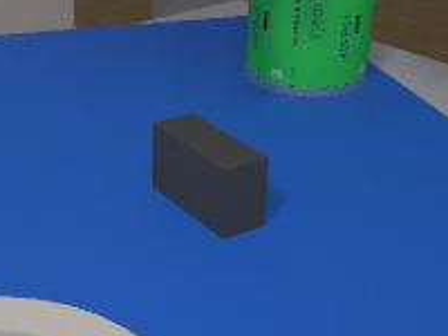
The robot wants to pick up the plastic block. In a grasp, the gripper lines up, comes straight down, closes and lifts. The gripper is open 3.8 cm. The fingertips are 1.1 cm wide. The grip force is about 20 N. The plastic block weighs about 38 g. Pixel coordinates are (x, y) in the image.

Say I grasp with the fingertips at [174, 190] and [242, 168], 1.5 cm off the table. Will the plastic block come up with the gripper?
Yes
